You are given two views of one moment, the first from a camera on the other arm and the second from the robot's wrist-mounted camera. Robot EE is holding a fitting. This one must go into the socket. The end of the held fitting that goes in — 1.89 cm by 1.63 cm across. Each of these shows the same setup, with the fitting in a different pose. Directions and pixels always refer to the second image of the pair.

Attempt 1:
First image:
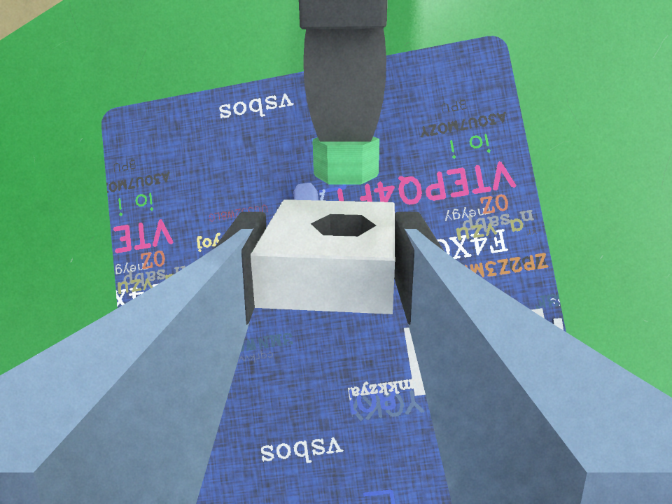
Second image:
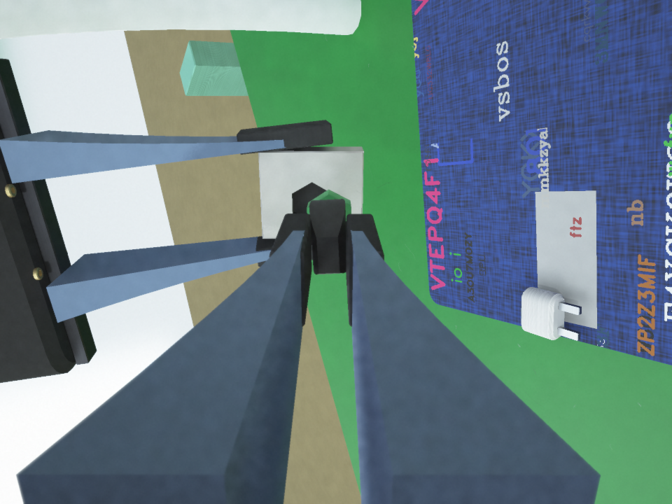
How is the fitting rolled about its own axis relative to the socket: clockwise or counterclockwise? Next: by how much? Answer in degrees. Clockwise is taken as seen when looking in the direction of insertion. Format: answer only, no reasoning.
3 degrees counterclockwise
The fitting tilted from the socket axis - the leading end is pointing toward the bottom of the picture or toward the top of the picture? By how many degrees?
0 degrees
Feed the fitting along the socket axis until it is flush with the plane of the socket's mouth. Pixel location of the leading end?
(330, 205)
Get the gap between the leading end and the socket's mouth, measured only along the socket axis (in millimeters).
12

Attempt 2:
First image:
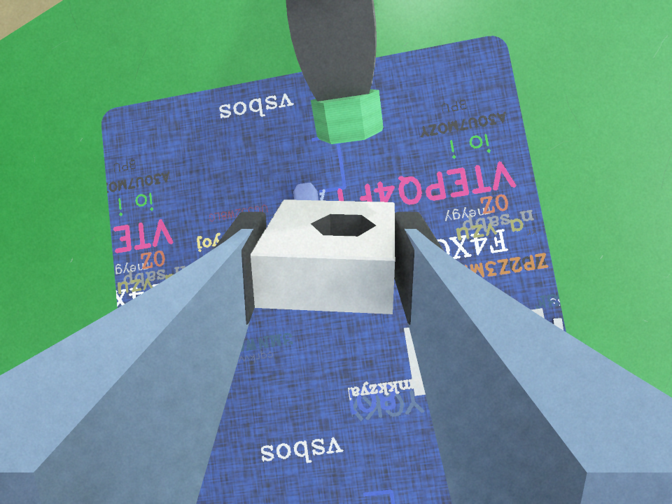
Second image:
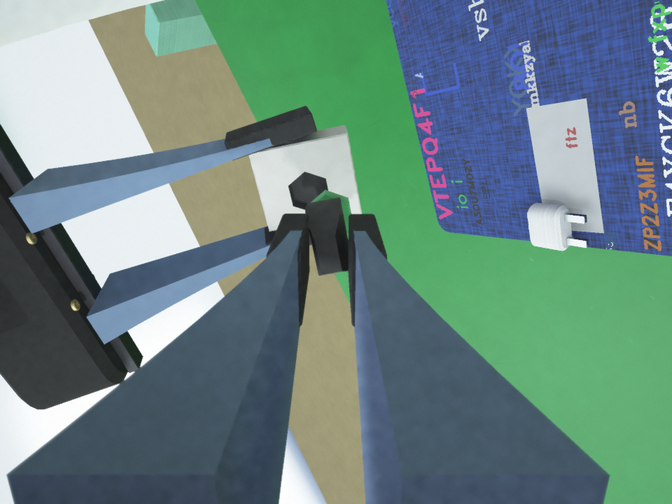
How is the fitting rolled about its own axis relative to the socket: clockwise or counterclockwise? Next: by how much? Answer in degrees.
0 degrees
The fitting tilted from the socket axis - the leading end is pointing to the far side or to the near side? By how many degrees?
8 degrees to the far side
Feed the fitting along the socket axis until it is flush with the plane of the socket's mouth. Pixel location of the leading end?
(327, 192)
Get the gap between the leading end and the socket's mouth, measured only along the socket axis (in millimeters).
24

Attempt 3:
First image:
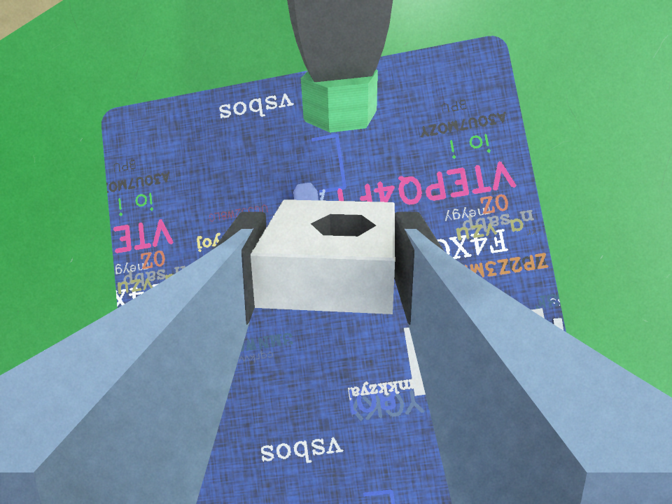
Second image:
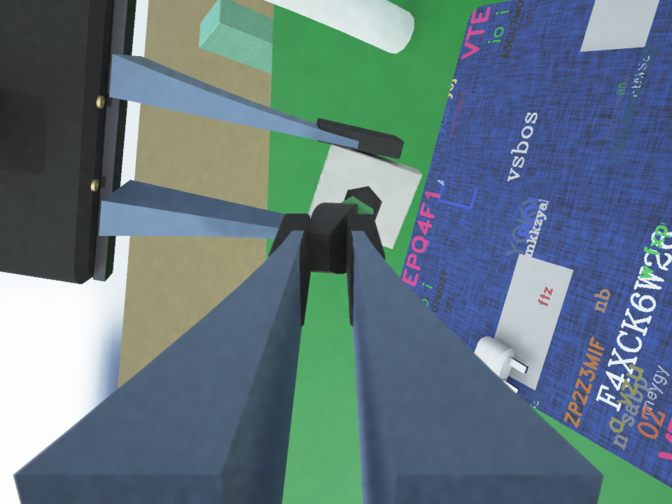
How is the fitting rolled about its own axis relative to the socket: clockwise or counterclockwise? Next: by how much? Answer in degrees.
19 degrees counterclockwise
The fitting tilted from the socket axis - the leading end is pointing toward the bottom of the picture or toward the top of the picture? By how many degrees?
4 degrees down
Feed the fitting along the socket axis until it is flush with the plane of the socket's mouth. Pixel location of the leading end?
(350, 202)
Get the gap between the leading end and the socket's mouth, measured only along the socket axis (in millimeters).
31

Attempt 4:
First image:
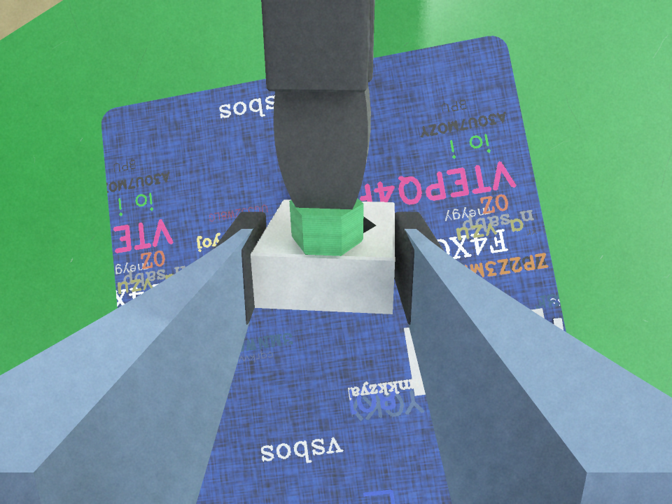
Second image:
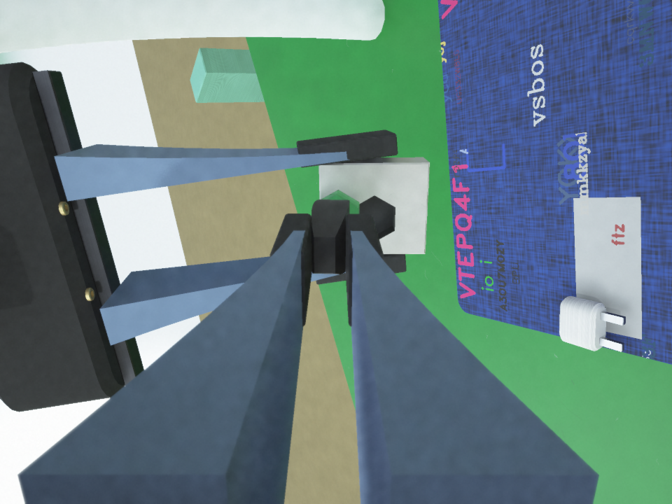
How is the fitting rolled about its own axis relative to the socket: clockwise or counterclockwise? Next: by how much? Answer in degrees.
1 degree clockwise
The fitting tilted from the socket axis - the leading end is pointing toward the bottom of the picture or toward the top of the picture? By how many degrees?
0 degrees
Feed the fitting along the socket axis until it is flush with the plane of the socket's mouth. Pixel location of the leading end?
(338, 212)
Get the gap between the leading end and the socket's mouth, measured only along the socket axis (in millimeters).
1

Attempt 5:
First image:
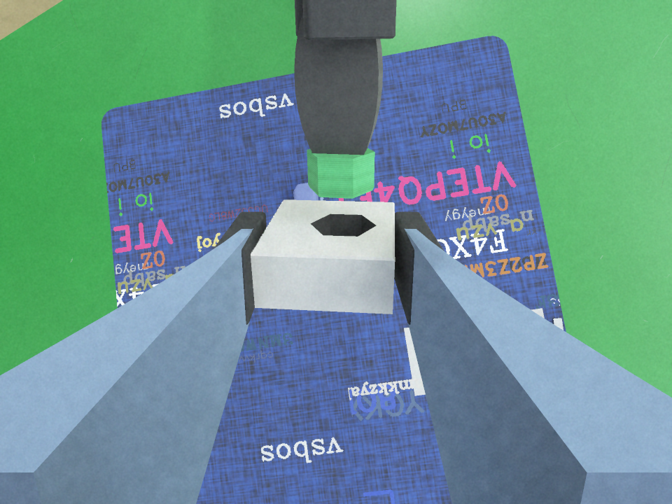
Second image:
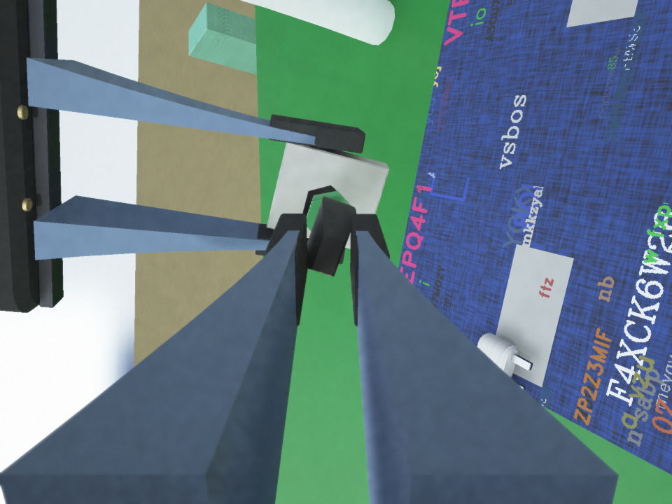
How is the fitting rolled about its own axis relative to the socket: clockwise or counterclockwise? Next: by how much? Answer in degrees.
4 degrees clockwise
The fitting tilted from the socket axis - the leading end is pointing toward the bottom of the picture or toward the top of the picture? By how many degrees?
0 degrees
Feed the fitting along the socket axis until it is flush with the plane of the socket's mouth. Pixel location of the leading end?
(330, 206)
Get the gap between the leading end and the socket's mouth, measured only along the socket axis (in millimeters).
10
